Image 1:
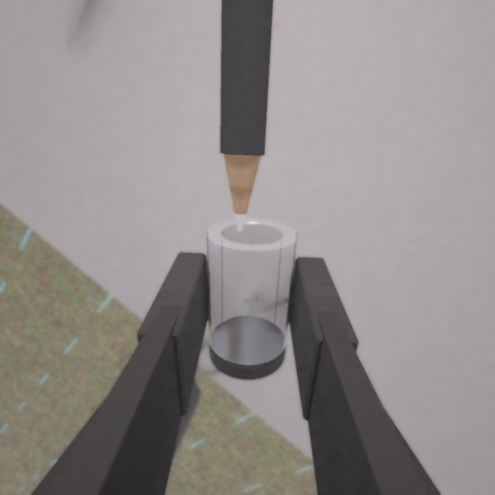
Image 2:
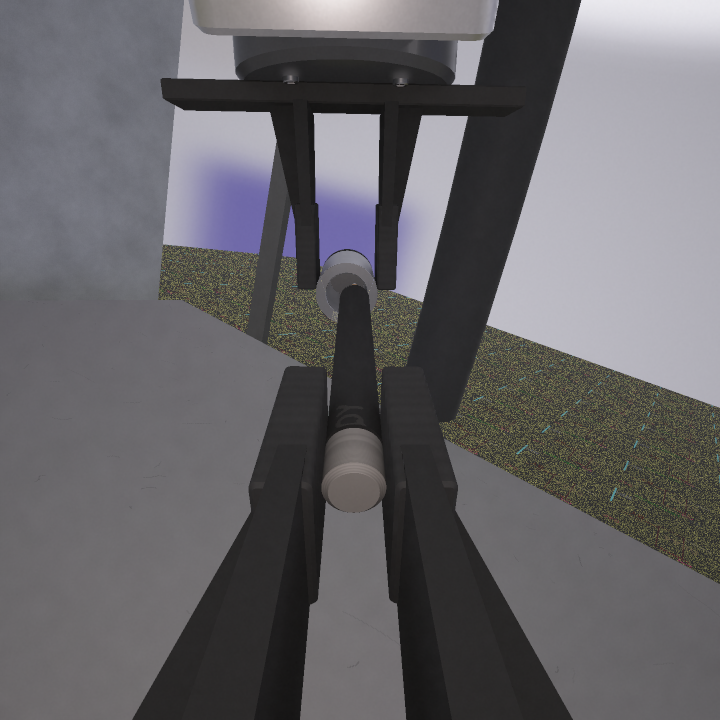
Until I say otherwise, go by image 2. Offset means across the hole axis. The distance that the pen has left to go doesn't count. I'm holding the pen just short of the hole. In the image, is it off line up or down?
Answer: up
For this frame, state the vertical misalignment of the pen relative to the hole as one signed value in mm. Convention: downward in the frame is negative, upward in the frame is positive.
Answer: +4 mm
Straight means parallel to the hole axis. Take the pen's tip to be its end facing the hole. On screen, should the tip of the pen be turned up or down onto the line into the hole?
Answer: down
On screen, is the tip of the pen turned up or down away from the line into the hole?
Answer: up
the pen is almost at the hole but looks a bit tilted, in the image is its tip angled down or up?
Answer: its tip is angled up.
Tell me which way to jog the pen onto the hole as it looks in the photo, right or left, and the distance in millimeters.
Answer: Left, 3 millimeters
